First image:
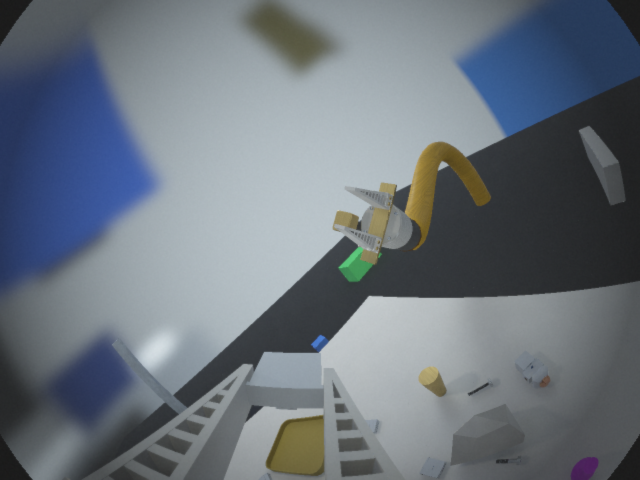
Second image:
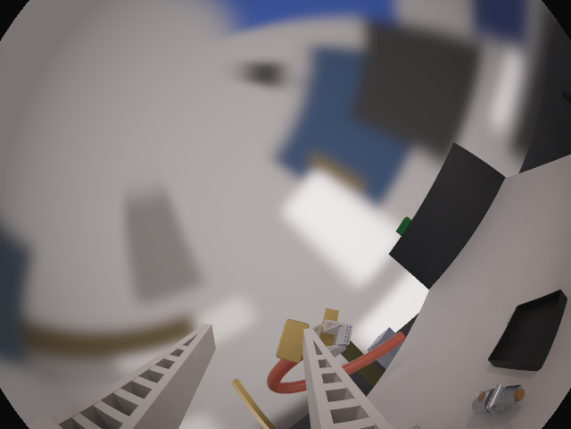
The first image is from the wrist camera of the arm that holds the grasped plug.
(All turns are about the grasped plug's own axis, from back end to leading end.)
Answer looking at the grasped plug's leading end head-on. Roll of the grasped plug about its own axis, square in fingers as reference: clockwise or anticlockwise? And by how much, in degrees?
1 degree clockwise

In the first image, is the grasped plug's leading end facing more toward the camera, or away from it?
away
